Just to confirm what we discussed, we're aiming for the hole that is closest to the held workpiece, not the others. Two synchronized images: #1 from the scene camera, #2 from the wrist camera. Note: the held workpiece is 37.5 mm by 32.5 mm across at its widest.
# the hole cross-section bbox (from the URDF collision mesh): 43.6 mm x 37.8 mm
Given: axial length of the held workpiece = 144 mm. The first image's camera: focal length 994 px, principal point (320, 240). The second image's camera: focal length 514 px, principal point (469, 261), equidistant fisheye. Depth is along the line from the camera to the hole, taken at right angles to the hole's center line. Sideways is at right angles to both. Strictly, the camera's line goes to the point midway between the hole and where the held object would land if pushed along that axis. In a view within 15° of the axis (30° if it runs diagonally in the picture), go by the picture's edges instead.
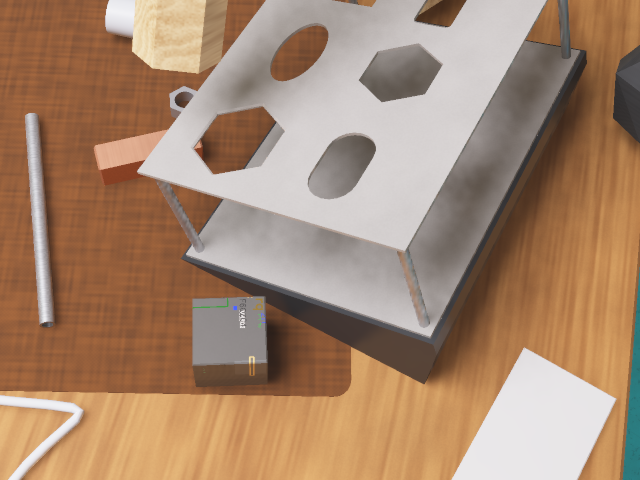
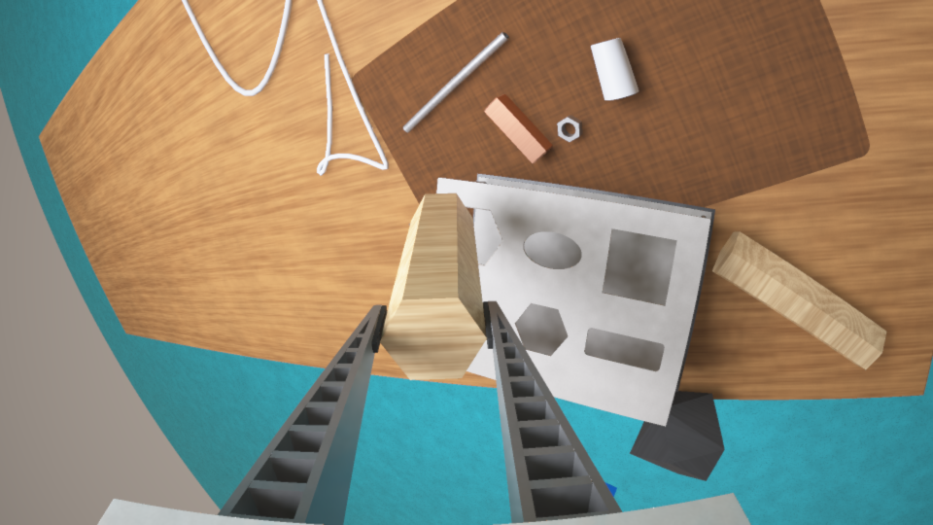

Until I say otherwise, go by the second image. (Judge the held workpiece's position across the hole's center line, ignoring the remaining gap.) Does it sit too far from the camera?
No.
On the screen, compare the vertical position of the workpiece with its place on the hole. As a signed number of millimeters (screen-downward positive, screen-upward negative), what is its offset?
-14.3 mm
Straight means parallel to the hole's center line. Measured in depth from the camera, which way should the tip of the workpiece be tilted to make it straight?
Toward the camera
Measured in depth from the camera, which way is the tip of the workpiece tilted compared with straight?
Away from the camera
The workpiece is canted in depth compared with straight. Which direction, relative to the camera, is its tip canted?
Away from the camera
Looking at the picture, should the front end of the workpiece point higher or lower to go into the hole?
lower
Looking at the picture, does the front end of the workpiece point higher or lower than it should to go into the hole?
higher
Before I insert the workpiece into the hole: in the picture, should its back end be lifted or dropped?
Lifted
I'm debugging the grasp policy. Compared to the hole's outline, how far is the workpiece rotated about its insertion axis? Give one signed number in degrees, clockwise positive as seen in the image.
-5.3°
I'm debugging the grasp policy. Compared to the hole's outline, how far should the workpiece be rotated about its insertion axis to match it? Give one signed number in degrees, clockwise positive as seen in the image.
5.3°
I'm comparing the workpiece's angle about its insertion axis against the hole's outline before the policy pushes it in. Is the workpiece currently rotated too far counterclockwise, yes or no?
Yes.
